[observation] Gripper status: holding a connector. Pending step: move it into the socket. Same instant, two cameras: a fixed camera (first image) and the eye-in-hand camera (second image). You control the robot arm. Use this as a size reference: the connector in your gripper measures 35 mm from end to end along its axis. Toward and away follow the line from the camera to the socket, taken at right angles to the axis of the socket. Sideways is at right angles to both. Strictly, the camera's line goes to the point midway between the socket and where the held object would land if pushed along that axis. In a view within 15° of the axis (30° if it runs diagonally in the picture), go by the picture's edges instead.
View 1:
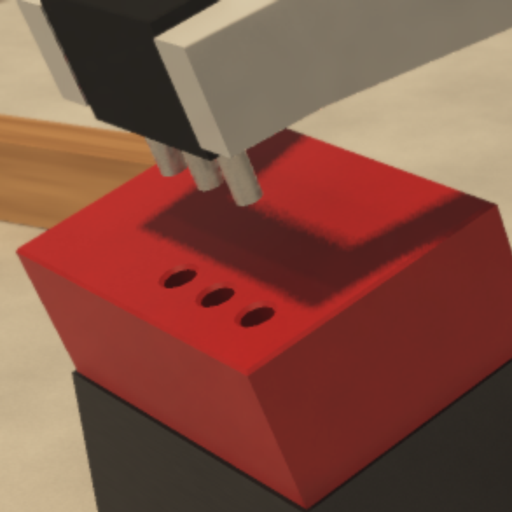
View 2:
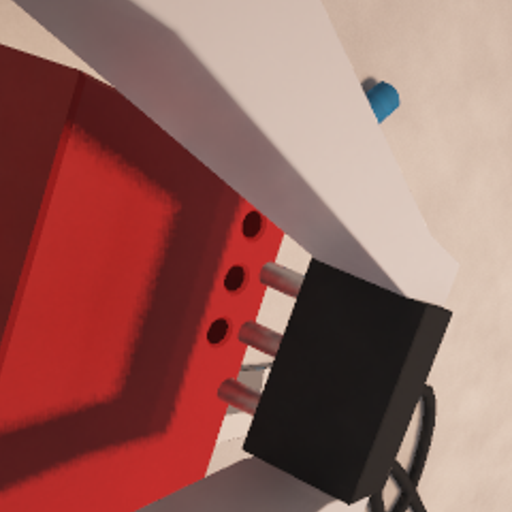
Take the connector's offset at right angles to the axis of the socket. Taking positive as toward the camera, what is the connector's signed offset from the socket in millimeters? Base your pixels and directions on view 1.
-10.7 mm

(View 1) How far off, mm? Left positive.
-6.5 mm

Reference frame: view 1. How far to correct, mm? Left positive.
6.5 mm

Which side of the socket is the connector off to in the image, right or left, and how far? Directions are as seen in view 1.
Right, 6.5 mm

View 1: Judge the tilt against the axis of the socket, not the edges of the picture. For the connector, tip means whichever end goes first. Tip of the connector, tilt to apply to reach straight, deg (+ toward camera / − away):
-2°

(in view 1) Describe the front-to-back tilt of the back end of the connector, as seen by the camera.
Leaning away from the camera

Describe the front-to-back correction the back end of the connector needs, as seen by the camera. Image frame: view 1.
Leaning toward the camera
